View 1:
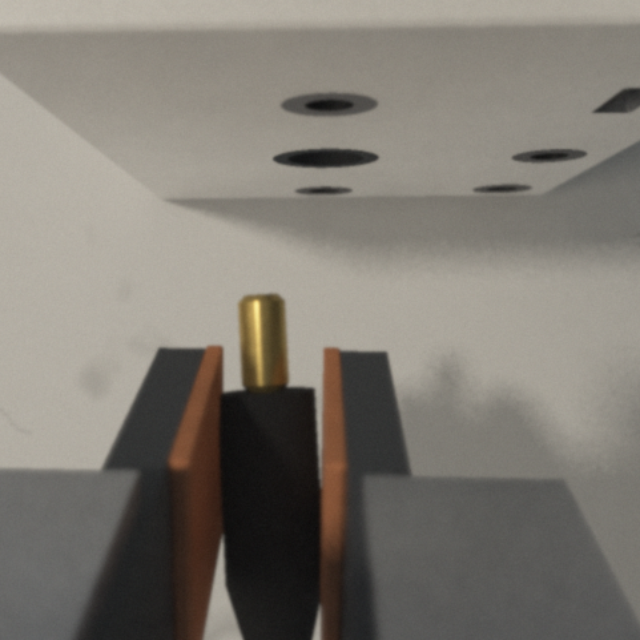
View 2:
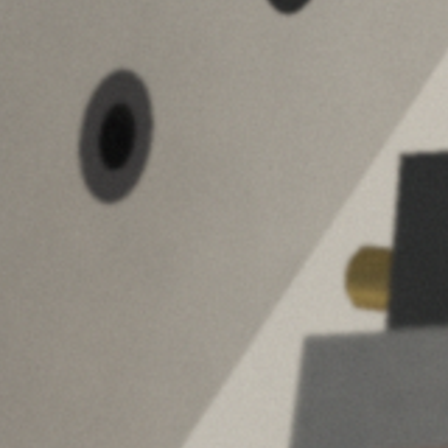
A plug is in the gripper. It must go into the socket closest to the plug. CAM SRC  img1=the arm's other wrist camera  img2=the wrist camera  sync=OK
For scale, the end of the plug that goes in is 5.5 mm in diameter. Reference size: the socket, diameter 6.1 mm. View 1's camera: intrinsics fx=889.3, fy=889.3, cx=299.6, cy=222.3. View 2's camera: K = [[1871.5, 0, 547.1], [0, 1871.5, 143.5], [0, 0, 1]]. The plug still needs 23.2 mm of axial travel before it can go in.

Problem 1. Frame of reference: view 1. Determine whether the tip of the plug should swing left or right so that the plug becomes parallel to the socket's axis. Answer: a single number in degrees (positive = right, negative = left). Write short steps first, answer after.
Tip at [261, 294]
30 mm back along its center line: [274, 563]
If it were straight, that would be at [262, 564]
The difference has a component of 12.4 px right
At about 8.96 px/mm, that's 12.4 / 8.96 = 1.4 mm
Its tail end leans asin(1.4 / 30) = 3° that way, so its tip points left
So: 3
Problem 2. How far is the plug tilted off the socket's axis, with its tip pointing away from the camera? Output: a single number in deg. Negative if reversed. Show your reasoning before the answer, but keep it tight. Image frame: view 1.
Tip at [261, 294]
30 mm back along its center line: [274, 563]
If it were straight, that would be at [262, 564]
The difference has a component of 0.1 px towards the camera
At about 2.46 px/mm, that's 0.1 / 2.46 = 0.0 mm
Its tail end leans asin(0.0 / 30) = 0° that way
So: 0
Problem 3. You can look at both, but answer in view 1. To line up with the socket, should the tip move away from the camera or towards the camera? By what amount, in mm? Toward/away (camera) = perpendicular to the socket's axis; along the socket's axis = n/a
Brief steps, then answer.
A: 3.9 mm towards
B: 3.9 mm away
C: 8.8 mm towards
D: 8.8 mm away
View 1: tip at [261, 294], socket at [329, 105]
View 2: tip at [353, 275], socket at [117, 136]
Let g be the gap along the axis, d the offset away from view 1's camera, and s the offset to the right in view 1
s ≈ -8.3 mm
In view 1 it looks 21.5 mm out along the axis: 0.97 g + 0.24 d + 0.01 s = 21.5
In view 2 it looks 8.9 mm across the axis (down is positive): -0.62 d - 0.78 s = 8.9
Solving: g = 23.2 mm, d = -3.9 mm
So: B
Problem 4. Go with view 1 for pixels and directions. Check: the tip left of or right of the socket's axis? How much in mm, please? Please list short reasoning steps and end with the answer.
Tip at [261, 294], socket at [329, 105]
Gap along the axis ≈ 23.2 mm
Pushed straight in, it lands at [260, 97]
Its miss has a component of 69.0 px left
Scale that way ≈ 8.31 px/mm
Offset = 69.0 / 8.31 = 8.3 mm
So: left, 8.3 mm
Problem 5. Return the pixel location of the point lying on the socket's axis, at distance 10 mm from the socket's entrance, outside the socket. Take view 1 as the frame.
[330, 185]
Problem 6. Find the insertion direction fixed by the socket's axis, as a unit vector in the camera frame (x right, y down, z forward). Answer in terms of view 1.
[-0.01, -0.99, 0.11]
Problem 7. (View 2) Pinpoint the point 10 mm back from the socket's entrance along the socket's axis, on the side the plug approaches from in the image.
[218, 150]
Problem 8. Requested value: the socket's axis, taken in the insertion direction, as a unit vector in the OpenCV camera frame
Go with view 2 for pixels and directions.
[-0.94, -0.12, 0.31]
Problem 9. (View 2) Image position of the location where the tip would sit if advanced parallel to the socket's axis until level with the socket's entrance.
[115, 238]
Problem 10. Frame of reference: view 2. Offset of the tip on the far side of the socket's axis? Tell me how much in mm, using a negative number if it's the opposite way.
2.4
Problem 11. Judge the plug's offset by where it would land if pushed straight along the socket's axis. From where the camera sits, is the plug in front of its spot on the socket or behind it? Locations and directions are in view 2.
behind
